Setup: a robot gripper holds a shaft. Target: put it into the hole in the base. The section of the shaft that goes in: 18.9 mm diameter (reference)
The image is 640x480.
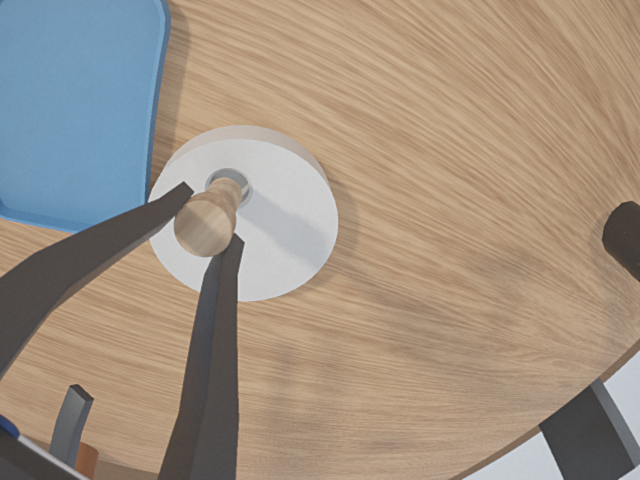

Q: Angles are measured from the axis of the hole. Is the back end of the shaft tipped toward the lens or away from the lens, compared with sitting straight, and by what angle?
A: Toward the lens, 11°
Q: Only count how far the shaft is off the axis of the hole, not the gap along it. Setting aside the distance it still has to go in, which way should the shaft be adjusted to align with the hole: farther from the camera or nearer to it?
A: Farther
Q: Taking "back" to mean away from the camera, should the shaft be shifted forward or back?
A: back
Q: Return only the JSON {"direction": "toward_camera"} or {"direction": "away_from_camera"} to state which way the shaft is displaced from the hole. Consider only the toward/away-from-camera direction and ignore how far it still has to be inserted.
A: {"direction": "toward_camera"}
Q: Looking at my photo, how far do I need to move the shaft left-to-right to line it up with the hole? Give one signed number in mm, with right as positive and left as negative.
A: +1.4 mm
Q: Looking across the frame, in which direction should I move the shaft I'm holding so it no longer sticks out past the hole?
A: To the right.
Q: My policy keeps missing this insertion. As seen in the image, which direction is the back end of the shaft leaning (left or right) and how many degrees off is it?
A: Left, 8 degrees
